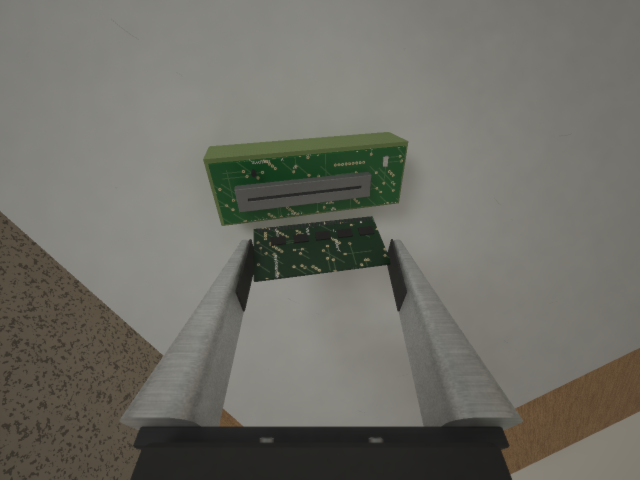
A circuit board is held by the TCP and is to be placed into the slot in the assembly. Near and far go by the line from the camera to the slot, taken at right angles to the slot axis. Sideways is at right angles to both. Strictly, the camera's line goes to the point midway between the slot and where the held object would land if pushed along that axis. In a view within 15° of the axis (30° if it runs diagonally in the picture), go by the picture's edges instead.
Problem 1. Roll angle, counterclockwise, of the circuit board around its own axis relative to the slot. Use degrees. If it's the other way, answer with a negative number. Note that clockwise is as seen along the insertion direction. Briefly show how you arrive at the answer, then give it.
Across its leading end, its midline runs from [256, 229] to [369, 217]
Matched to the slot, that would run from [256, 228] to [369, 217]
So it's rolled about 1° counterclockwise
Answer: 1

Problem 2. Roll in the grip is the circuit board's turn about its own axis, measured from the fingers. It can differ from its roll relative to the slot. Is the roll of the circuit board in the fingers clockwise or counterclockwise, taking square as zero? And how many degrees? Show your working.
Across its leading end, its midline runs from [256, 229] to [369, 217]
Square in the fingers, that would run from [256, 229] to [369, 216]
So it's rolled about 0°
Answer: 0°

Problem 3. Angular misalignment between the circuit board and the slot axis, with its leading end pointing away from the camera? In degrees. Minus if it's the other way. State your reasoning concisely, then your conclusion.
If it were straight, the circuit board would be seen about 31° from end-on
It's seen about 45° from end-on
Its rear end leans 45 - 31 = 14° farther from the camera, so its leading end points closer to the camera
Answer: -14

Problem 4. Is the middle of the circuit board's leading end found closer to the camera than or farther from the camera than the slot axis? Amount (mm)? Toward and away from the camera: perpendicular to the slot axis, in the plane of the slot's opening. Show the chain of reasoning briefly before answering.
Leading end at [314, 223], slot at [306, 193]
Gap along the axis ≈ 19.2 mm
Pushed straight in, it lands at [309, 210]
Its miss has a component of 16.2 px farther from the camera
Scale that way ≈ 1.29 px/mm
Offset = 16.2 / 1.29 = 12.6 mm
Answer: 12.6 mm farther

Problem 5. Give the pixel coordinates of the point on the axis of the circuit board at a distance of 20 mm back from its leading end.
[319, 245]

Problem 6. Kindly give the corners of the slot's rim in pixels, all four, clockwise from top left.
[249, 198], [359, 186], [359, 188], [250, 201]

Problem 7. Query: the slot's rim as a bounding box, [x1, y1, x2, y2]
[249, 186, 359, 201]

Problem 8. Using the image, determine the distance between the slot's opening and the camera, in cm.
18.9 cm

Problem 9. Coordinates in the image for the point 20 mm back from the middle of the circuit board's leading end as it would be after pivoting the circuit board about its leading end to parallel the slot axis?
[321, 238]

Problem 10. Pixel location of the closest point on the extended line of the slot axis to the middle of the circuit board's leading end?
[312, 205]
